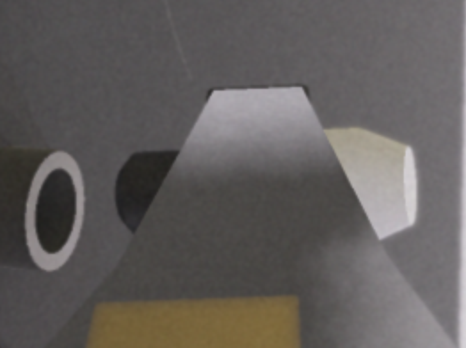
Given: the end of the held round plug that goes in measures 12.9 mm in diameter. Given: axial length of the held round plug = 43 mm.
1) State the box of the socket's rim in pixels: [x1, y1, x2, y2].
[34, 167, 76, 254]
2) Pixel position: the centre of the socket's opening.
(56, 210)
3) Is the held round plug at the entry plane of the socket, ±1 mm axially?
No
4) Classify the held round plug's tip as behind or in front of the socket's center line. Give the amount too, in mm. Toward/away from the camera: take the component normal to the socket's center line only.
1.7 mm in front
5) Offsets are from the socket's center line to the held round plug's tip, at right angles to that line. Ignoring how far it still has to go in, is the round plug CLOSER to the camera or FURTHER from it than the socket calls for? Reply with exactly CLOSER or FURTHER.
CLOSER
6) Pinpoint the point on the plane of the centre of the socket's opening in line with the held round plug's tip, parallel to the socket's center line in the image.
(53, 188)
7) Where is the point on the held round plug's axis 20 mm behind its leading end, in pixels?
(253, 190)
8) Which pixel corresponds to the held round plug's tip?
(127, 194)
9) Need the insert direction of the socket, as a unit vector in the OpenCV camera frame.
[-0.95, -0.05, 0.30]
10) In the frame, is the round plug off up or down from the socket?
up
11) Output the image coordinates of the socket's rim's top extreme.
(60, 168)
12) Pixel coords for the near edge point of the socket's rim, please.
(34, 209)
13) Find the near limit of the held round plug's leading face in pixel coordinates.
(114, 193)
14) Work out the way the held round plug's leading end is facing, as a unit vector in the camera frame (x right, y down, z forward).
[-0.96, 0.05, 0.28]
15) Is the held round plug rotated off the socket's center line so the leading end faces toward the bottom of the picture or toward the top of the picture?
Down
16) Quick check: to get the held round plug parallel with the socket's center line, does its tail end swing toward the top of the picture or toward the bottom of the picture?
Down
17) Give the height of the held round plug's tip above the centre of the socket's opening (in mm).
12.5
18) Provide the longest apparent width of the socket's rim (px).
86
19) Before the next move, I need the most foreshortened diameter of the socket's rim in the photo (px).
41
